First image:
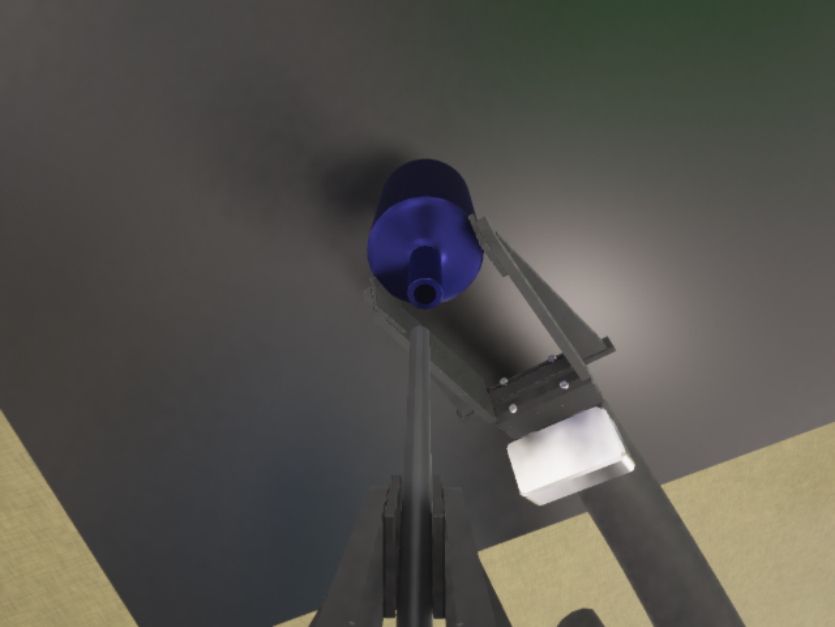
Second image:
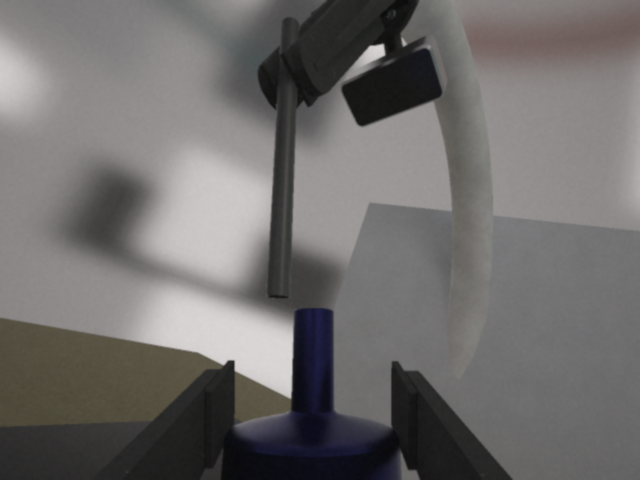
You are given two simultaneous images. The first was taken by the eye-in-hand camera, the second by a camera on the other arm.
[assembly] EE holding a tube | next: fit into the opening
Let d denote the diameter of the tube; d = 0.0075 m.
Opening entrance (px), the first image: (425, 294)
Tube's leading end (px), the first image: (420, 333)
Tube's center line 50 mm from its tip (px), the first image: (418, 426)
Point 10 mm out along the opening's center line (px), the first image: (425, 307)
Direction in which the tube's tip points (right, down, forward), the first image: [0.02, -0.52, 0.85]
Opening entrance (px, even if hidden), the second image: (313, 310)
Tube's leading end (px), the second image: (278, 296)
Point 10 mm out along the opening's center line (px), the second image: (314, 281)
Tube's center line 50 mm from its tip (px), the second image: (284, 156)
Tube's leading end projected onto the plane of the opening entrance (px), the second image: (277, 305)
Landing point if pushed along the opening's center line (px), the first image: (420, 330)
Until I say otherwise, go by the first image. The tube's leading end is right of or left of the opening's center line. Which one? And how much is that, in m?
Left, 0.0018 m
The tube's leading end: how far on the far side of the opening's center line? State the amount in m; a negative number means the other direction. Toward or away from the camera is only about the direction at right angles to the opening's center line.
0.0165
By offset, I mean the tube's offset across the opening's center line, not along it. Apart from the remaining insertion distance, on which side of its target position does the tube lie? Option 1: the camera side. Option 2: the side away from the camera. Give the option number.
2
